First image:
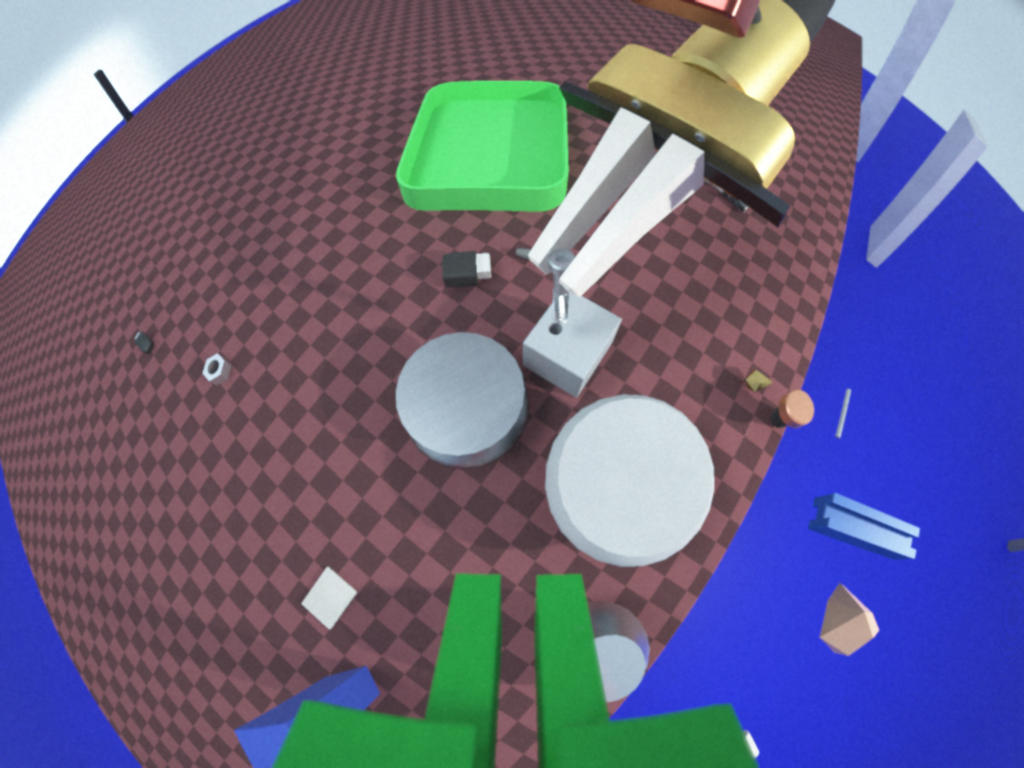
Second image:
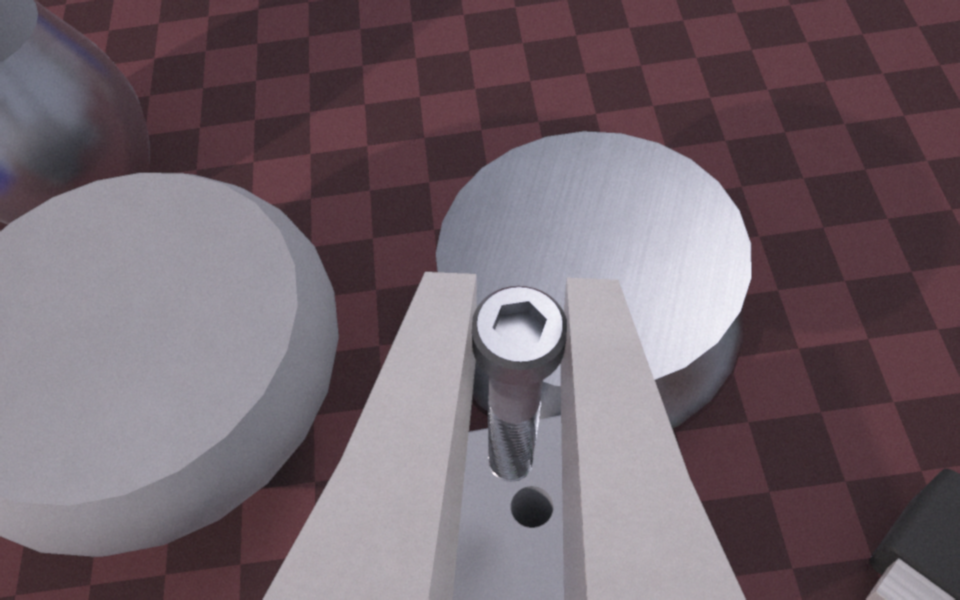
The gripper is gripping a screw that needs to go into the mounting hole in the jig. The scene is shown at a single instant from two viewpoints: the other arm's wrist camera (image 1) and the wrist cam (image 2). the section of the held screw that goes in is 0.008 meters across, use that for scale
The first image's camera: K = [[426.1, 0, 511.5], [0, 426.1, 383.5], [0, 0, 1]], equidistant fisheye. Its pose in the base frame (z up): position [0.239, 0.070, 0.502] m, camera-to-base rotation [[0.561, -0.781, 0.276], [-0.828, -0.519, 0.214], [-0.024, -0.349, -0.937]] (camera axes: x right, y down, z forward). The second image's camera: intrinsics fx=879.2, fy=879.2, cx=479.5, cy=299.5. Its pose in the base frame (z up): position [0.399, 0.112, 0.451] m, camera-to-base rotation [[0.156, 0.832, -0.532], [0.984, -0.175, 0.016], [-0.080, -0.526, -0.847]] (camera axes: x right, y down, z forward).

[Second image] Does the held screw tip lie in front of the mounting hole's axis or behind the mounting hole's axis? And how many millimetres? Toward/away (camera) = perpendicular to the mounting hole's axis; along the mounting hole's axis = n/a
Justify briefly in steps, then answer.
The second image: tip at (510, 461), mounting hole at (531, 506)
The first image: tip at (559, 317), mounting hole at (555, 328)
Let g be the gap along the axis, d the offset away from the second image's camera, and s the offset to the right in the second image
s ≈ -3.0 mm
In the second image it looks 8.0 mm out along the axis: 0.32 g + 0.95 d + 0.03 s = 8.0
In the first image it looks 6.0 mm out along the axis: 0.47 g - 0.77 d + 0.42 s = 6.0
Solving: g = 18.9 mm, d = 2.1 mm
=> Behind, 2.1 mm
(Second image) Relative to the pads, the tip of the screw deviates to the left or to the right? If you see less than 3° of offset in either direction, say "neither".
neither
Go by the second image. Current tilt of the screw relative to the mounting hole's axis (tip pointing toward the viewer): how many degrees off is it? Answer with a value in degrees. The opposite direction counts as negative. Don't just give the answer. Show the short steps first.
Tip at (510, 461)
30 mm back along its center line: (515, 386)
If it were straight, that would be at (500, 384)
The difference has a component of 3.3 px toward the viewer
At about 6.19 px/mm, that's 3.3 / 6.19 = 0.5 mm
Its top leans asin(0.5 / 30) = 1° that way, so its tip points away from the viewer
=> -1
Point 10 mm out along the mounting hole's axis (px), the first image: (556, 320)
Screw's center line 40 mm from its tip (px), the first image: (562, 270)
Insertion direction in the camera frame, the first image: [0.02, 0.35, 0.94]
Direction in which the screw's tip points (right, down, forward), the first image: [0.07, 0.40, 0.91]
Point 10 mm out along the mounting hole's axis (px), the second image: (530, 488)
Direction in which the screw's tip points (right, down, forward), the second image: [0.01, 0.52, 0.86]
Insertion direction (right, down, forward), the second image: [0.08, 0.53, 0.85]
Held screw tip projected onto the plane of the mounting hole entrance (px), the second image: (515, 497)
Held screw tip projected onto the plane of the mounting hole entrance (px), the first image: (557, 334)
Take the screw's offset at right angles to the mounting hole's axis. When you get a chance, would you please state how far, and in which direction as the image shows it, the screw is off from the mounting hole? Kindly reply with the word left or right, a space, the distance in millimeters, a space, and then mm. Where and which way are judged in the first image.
right 1.6 mm
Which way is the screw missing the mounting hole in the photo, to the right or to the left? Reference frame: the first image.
It's missing it to the right.
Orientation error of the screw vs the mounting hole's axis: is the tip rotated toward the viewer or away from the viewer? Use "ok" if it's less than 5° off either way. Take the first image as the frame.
ok
